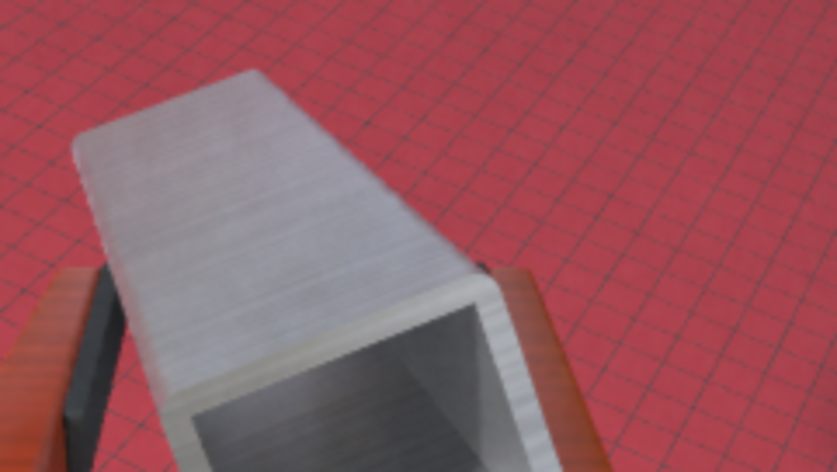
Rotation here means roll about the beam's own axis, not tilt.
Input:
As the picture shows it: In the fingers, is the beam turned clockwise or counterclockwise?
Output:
Counterclockwise
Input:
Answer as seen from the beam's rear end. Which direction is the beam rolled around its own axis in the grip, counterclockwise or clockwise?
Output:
Counterclockwise
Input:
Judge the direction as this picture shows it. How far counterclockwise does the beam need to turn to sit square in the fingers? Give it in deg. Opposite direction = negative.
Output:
-19
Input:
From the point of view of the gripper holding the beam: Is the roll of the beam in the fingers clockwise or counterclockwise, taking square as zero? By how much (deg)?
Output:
Counterclockwise, 19°
